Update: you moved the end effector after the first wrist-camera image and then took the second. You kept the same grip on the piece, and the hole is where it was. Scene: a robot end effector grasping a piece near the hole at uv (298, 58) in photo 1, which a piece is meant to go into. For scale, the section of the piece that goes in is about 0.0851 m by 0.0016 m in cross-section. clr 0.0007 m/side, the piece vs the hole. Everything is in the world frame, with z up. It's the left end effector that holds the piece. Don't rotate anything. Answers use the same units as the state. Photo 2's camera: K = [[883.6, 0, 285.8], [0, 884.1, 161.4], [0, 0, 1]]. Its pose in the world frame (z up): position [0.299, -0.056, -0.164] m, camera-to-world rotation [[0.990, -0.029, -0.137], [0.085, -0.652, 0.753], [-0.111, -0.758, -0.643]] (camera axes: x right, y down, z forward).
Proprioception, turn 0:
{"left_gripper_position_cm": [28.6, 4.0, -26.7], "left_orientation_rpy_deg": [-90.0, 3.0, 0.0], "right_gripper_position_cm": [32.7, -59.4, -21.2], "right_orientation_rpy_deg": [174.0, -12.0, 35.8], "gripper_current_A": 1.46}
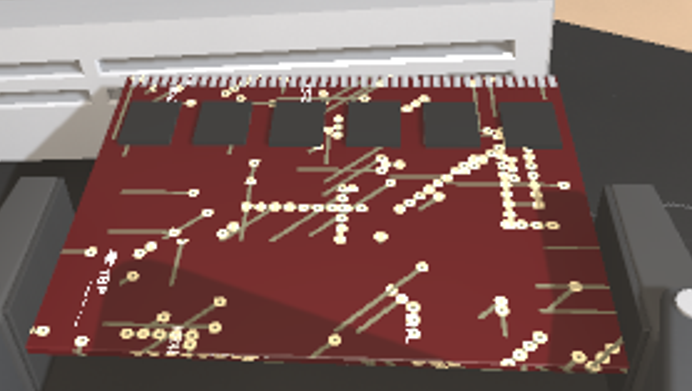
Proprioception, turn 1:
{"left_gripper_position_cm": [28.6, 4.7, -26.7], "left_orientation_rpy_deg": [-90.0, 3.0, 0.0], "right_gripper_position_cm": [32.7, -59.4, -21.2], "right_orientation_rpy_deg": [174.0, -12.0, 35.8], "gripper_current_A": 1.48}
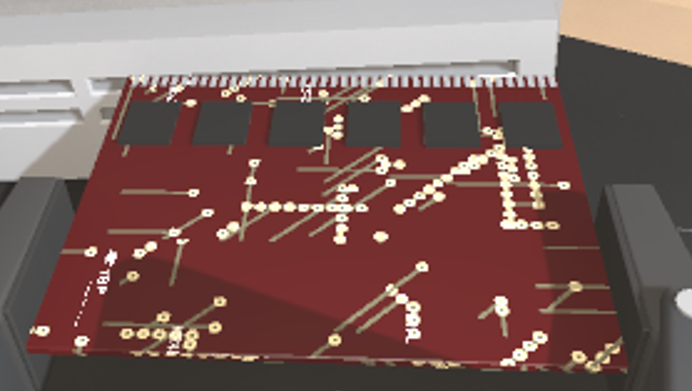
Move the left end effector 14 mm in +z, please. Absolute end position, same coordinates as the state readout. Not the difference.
[28.6, 4.7, -25.3]
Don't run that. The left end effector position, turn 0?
[28.6, 4.0, -26.7]
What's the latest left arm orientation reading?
[-90.0, 3.0, 0.0]
